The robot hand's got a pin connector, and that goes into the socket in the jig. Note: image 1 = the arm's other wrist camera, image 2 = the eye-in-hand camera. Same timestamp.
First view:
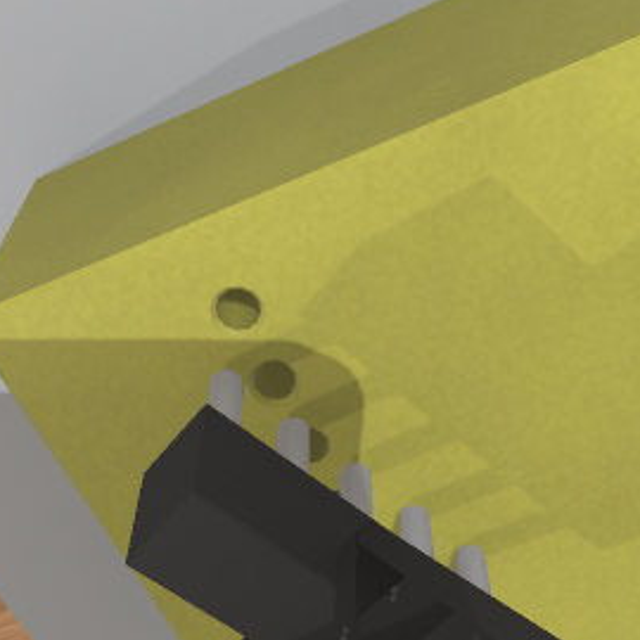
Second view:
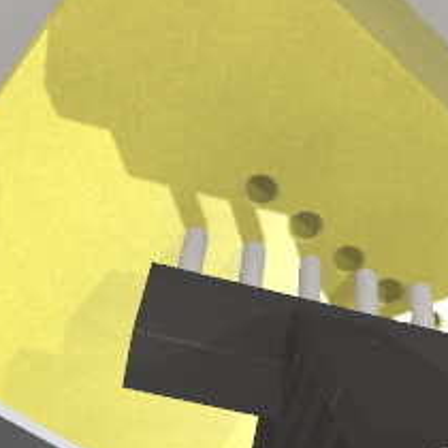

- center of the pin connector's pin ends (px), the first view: [355, 475]
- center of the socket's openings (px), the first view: [308, 448]
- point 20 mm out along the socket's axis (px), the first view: [302, 574]
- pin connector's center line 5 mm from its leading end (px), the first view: [356, 504]
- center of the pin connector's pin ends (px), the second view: [310, 264]
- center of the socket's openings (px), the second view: [348, 261]
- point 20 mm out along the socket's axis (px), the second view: [352, 350]
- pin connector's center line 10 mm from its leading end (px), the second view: [309, 308]
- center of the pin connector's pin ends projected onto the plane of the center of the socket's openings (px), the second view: [310, 259]
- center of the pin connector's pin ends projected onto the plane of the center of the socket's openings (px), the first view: [355, 468]
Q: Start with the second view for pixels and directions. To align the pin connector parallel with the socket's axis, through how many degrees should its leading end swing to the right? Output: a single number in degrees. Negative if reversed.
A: -1
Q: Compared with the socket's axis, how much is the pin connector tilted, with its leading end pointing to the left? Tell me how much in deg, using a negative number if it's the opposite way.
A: -1
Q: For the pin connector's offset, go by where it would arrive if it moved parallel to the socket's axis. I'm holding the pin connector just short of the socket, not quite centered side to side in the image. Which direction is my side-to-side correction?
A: Rightward.
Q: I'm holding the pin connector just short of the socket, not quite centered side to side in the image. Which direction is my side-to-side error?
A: Leftward.
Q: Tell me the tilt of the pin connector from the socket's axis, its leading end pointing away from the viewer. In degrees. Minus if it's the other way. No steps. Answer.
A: -1
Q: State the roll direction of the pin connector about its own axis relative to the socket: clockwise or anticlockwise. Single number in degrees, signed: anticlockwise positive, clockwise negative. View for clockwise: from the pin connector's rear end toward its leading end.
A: 27
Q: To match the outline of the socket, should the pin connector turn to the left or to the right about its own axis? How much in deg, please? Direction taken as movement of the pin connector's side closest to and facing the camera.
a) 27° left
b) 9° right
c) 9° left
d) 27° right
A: d
